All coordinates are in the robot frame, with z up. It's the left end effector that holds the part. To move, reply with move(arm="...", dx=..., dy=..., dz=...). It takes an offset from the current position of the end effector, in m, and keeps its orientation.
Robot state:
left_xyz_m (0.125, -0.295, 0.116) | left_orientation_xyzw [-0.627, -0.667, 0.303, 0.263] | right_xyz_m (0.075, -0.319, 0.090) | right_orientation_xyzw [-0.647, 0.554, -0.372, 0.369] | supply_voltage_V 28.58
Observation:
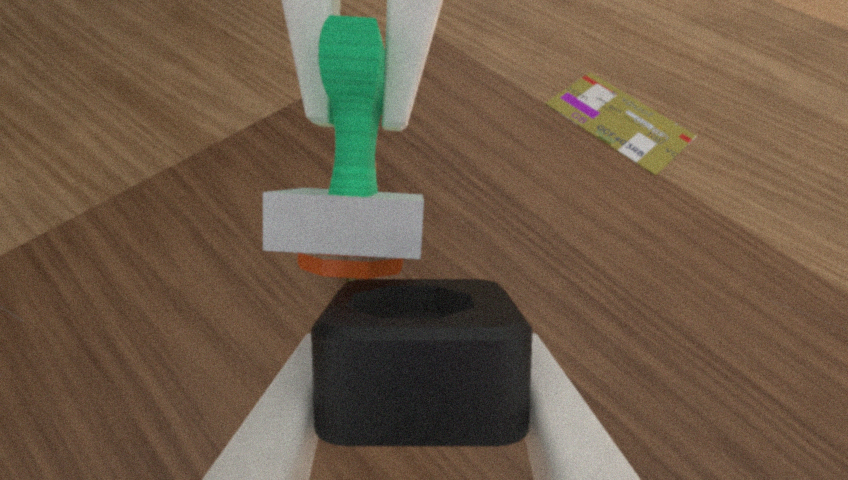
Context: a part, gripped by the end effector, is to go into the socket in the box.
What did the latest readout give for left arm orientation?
[-0.627, -0.667, 0.303, 0.263]
